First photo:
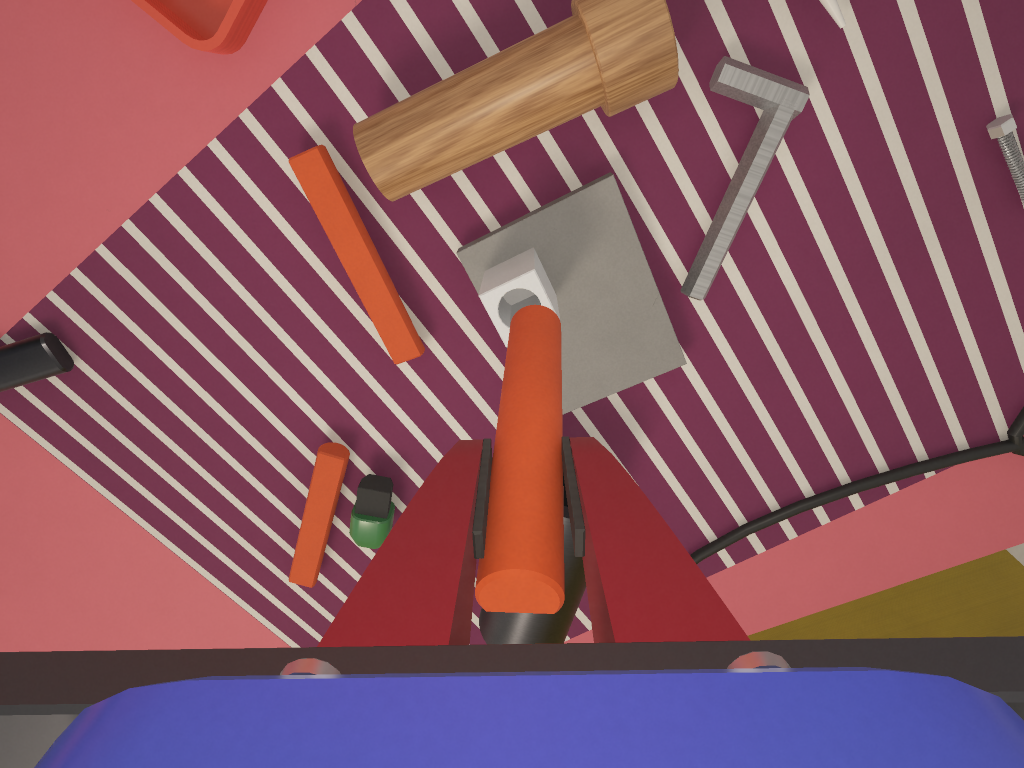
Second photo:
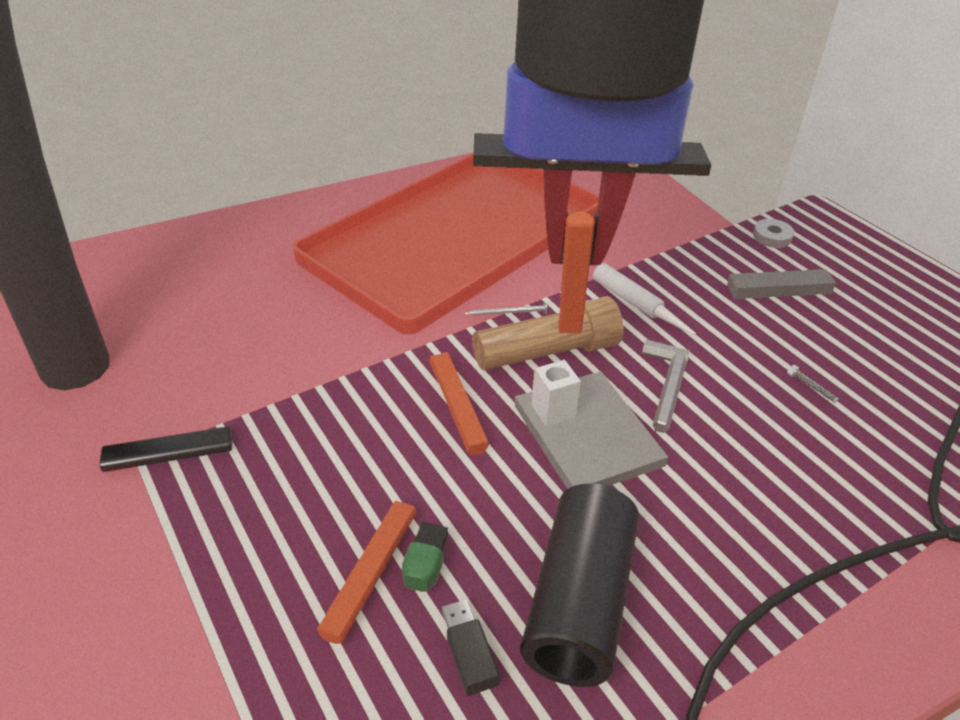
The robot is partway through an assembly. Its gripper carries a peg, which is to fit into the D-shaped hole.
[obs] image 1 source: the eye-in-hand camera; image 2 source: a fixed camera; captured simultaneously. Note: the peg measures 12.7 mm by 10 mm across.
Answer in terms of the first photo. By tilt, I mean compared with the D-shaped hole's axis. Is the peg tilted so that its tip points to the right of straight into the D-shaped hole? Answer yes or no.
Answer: yes

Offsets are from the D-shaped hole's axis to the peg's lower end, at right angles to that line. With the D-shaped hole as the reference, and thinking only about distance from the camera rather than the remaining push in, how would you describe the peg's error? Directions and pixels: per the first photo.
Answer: Closer to the camera than the target

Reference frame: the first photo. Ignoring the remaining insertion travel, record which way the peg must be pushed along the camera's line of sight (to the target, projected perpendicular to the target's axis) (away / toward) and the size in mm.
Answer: Away, 5 mm

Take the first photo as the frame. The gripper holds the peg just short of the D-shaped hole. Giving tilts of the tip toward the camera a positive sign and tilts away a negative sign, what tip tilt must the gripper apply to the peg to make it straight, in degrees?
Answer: -10°

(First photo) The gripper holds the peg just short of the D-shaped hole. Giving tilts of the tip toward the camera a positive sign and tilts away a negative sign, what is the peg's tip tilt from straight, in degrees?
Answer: +10°

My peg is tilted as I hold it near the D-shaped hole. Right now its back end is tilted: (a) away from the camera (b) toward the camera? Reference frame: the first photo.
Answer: a

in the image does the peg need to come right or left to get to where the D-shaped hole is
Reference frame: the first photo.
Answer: left

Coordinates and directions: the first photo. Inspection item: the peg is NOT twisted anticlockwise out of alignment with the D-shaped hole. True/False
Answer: True

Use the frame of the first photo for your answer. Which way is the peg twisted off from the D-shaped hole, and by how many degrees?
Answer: Clockwise, 24°

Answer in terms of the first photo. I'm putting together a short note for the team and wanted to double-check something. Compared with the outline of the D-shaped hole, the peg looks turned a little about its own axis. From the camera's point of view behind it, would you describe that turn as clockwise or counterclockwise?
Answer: Clockwise
